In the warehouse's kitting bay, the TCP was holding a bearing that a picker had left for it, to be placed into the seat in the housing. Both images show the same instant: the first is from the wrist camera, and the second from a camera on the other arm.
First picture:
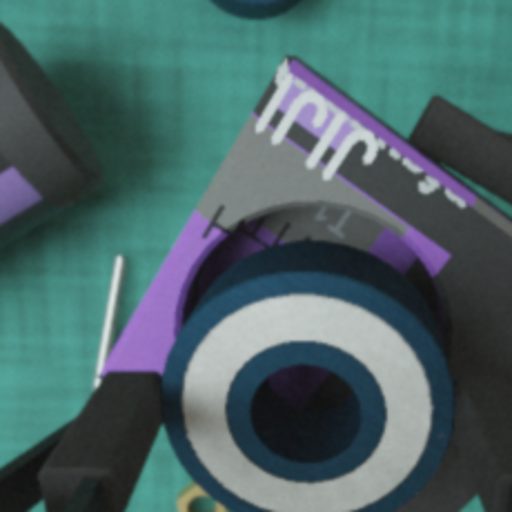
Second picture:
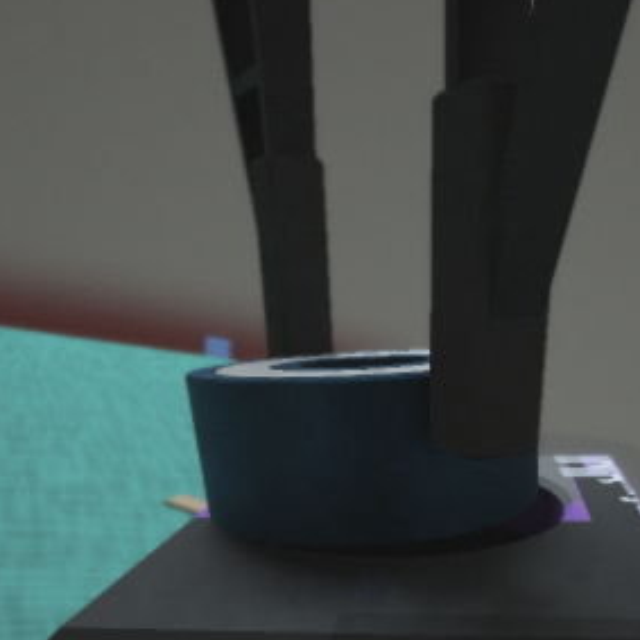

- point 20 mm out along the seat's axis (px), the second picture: [397, 335]
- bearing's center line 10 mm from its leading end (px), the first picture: [308, 396]
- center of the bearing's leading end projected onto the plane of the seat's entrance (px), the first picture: [313, 365]
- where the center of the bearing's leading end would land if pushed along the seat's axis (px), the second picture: [375, 502]
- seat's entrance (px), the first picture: [312, 342]
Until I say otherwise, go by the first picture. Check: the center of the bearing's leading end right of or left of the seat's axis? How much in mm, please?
0.5 mm right
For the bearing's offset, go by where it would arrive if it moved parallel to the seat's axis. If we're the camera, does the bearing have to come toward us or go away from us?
toward us
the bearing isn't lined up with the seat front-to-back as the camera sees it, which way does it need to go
forward, toward the camera
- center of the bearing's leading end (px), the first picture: [313, 368]
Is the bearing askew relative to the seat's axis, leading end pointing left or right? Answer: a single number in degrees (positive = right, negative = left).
+2
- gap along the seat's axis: 1.0 mm
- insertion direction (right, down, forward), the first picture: [0.03, -0.44, 0.90]
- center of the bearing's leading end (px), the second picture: [375, 495]
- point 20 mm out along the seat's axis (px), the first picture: [308, 397]
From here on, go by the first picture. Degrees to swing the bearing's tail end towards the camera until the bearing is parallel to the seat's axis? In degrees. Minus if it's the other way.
+1
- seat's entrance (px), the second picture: [402, 497]
